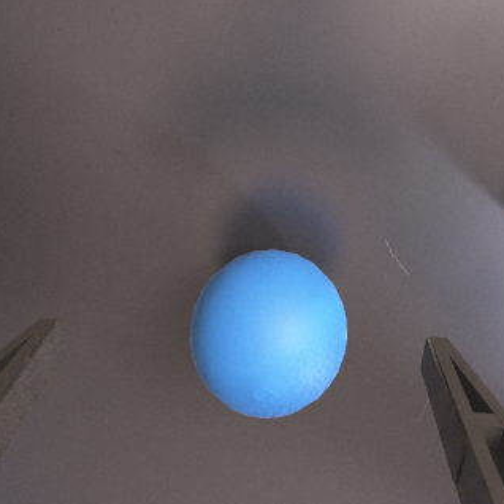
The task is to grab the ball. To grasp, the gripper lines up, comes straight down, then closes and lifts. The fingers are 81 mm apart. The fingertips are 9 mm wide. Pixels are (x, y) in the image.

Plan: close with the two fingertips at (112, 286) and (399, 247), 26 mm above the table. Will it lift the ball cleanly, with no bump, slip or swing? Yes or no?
No
